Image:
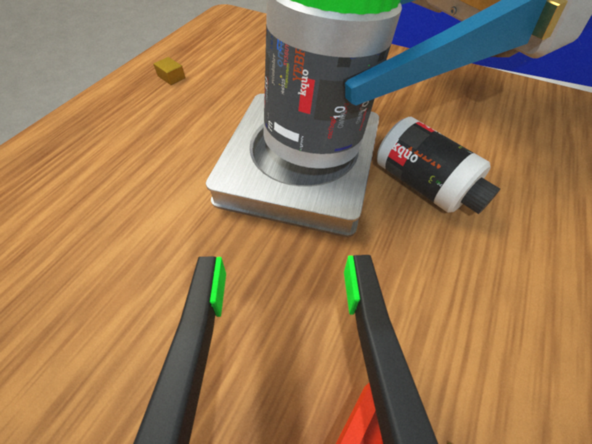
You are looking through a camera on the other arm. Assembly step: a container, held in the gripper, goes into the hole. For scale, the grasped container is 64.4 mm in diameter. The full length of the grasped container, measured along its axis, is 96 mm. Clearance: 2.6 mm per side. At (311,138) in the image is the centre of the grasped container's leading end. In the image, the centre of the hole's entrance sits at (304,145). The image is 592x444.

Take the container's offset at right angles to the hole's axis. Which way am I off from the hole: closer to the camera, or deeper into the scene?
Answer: Deeper into the scene.
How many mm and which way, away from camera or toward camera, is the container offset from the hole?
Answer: 2.6 mm away from the camera.
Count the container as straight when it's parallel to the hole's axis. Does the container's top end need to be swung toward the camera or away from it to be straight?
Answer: The top end needs to be swung toward the camera.
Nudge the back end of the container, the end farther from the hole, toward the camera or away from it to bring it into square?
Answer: Toward the camera
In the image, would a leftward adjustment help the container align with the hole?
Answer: Yes
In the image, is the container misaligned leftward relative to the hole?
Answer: No
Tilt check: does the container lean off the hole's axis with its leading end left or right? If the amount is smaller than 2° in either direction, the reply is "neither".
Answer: left
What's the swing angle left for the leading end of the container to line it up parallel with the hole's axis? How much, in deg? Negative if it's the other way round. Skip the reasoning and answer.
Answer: -5
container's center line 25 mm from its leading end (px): (317,104)
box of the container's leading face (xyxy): [266, 113, 356, 168]
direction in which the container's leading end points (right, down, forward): [-0.10, 0.65, 0.76]
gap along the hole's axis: 4.0 mm
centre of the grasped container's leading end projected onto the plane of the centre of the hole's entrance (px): (311,143)
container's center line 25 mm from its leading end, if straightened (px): (313,106)
